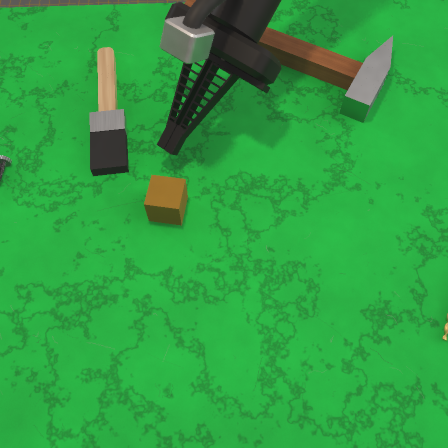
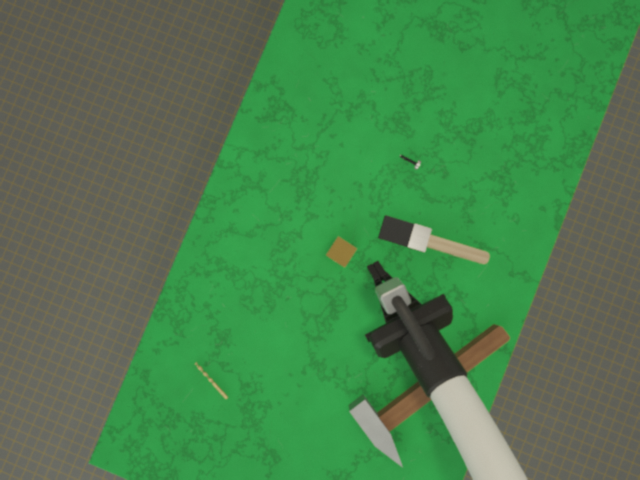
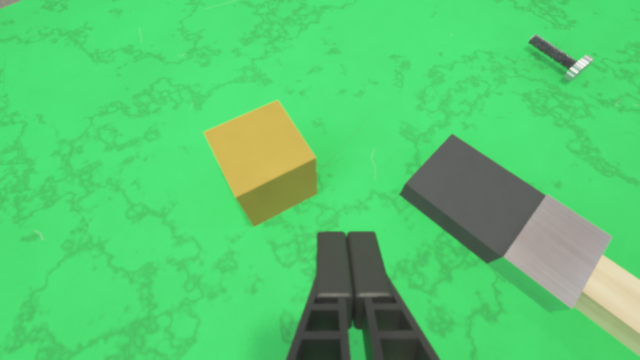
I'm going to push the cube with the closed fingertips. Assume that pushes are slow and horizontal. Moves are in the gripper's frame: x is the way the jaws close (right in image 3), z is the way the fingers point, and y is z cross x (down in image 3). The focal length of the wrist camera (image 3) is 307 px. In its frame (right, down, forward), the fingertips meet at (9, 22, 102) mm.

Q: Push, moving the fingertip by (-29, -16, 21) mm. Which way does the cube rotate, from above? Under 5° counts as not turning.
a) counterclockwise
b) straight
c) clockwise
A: c
